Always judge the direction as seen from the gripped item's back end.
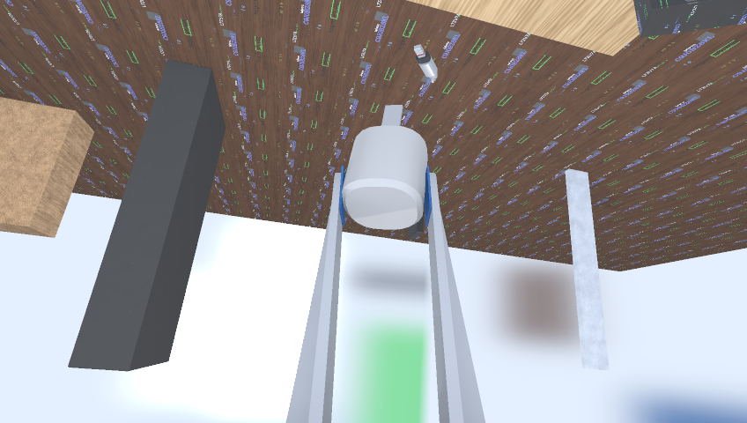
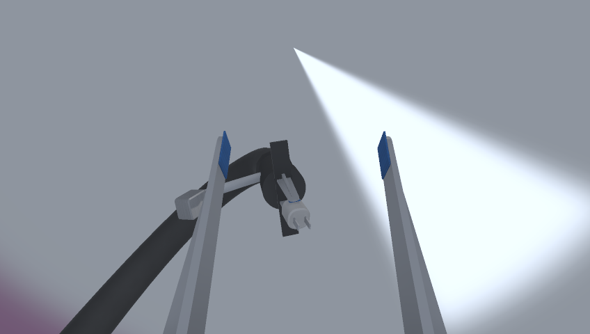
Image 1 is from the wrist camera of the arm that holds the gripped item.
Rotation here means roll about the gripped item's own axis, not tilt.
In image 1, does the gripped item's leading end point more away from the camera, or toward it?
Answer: Away

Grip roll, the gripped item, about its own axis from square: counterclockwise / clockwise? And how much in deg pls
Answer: Counterclockwise, 8.5°
